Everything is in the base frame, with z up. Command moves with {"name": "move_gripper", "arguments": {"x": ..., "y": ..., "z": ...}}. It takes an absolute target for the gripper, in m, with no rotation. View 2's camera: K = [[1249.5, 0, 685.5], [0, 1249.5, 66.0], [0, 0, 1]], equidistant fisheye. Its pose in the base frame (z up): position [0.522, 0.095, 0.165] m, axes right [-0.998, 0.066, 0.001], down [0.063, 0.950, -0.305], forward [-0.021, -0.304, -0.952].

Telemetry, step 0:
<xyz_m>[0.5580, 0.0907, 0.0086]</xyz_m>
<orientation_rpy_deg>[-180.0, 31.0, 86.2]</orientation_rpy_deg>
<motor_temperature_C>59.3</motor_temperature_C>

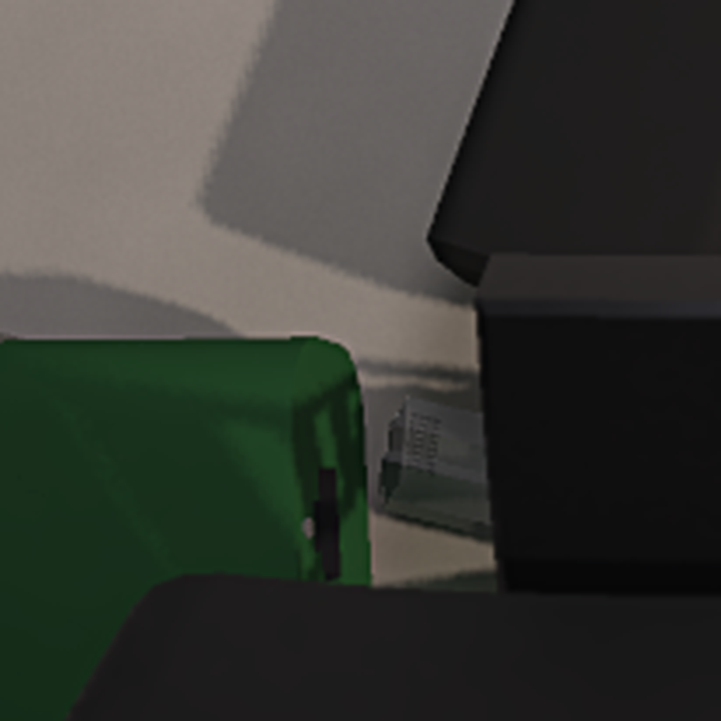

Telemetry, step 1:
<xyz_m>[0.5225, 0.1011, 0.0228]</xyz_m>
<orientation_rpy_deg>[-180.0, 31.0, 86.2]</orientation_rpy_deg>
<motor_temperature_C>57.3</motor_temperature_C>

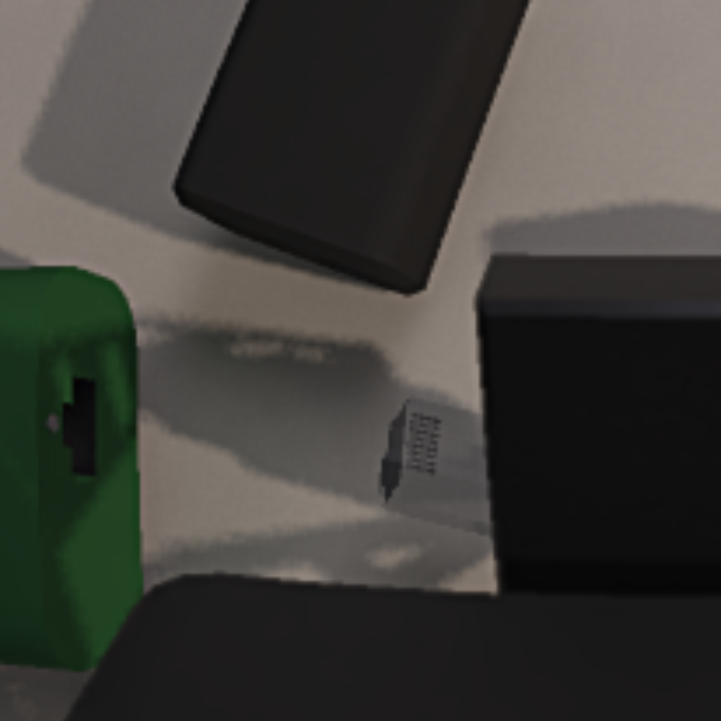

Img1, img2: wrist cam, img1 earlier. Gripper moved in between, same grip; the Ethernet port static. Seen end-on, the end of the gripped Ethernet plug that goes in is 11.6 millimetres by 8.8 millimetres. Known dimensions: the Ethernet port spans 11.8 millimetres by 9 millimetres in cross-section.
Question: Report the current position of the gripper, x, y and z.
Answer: [0.5225, 0.1011, 0.0228]

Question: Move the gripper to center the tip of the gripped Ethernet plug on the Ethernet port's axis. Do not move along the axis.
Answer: {"name": "move_gripper", "arguments": {"x": 0.5225, "y": 0.0981, "z": 0.0217}}

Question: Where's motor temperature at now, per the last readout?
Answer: 57.3 C

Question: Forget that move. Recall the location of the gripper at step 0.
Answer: [0.5580, 0.0907, 0.0086]

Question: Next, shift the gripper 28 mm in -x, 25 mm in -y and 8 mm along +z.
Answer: {"name": "move_gripper", "arguments": {"x": 0.4945, "y": 0.0761, "z": 0.0308}}
